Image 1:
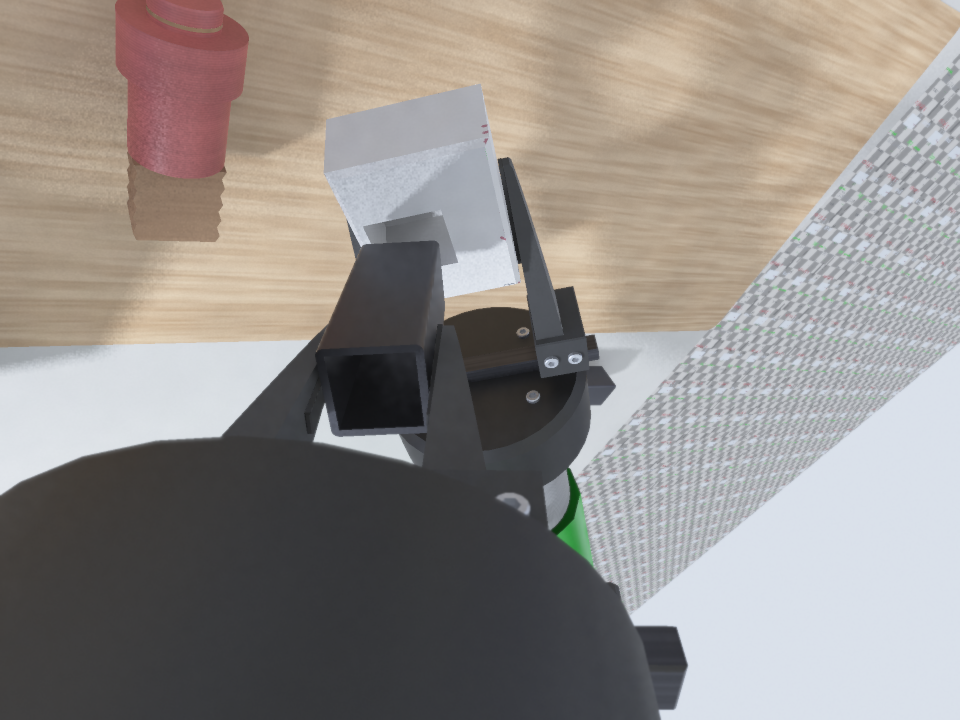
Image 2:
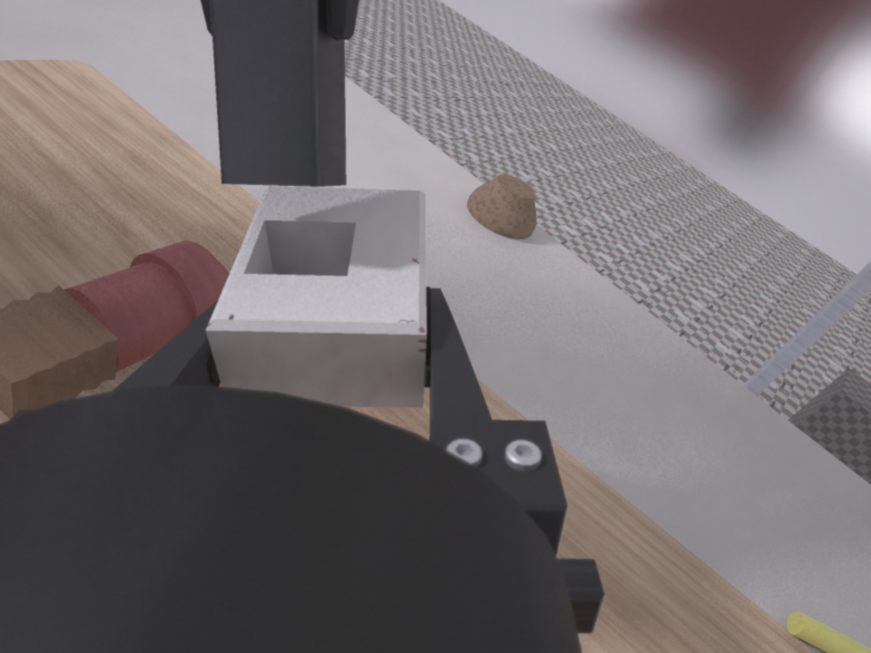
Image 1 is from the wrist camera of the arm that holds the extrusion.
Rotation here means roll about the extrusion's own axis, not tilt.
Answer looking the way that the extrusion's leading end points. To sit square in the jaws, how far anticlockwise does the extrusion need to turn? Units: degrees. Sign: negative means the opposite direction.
-4
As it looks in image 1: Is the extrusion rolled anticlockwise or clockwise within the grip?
Anticlockwise
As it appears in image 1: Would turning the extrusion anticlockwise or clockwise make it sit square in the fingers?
Clockwise
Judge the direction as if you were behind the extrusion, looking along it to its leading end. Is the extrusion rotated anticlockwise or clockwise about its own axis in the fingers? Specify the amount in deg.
Anticlockwise, 4 degrees
